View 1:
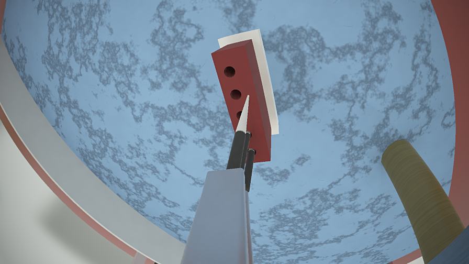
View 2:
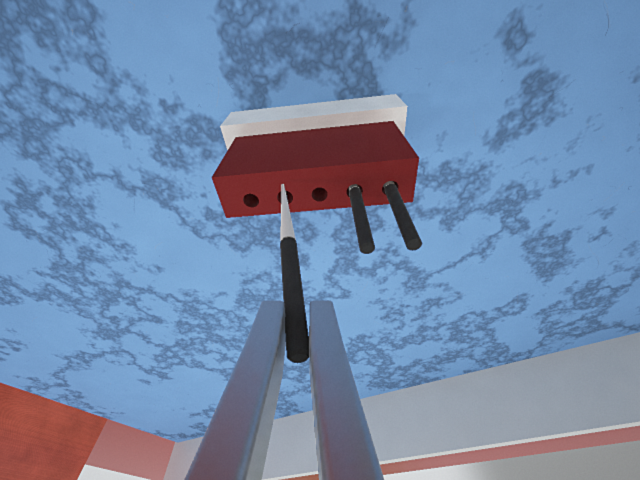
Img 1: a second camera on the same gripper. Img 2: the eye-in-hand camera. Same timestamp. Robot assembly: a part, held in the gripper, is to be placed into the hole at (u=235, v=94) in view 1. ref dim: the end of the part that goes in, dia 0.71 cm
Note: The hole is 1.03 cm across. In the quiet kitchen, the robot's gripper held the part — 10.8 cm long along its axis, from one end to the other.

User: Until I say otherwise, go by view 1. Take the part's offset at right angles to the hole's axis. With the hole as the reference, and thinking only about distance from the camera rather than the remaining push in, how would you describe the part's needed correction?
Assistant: Further from the camera
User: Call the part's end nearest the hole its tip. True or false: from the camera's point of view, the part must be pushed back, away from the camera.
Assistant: True
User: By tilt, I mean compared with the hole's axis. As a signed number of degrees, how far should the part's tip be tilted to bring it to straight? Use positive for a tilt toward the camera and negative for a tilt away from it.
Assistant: -7°
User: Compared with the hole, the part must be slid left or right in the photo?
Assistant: Left
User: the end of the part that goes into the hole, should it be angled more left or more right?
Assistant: right
